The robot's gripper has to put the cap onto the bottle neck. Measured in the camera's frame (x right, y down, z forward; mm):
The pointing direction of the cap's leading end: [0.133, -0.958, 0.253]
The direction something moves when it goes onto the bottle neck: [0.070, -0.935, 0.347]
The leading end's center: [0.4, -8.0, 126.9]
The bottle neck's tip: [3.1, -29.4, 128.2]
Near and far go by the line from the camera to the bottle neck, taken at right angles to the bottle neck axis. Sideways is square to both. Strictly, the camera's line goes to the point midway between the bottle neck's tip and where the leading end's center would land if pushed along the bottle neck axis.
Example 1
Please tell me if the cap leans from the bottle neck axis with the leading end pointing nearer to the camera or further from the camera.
Nearer

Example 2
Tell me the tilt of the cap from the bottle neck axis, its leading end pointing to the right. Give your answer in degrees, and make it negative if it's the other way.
3.5

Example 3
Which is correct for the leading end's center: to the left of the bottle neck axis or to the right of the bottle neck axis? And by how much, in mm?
1 mm left

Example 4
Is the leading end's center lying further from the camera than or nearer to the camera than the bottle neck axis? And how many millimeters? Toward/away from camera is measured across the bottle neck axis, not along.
6 mm further
